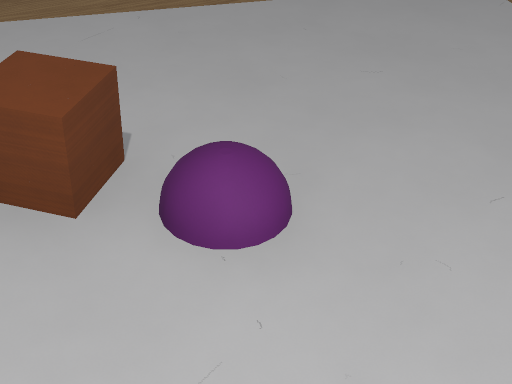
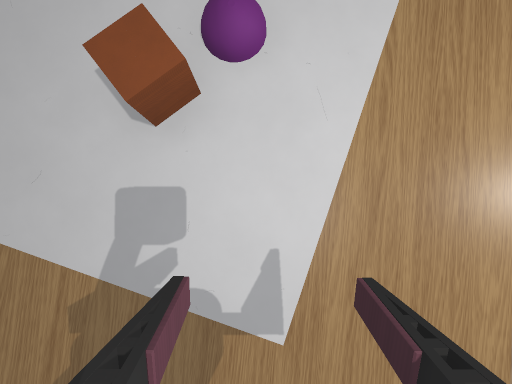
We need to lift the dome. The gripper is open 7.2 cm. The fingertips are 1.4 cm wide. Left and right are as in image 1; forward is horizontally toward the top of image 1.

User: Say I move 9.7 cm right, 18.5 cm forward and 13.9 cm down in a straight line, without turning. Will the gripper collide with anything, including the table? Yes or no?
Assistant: Yes
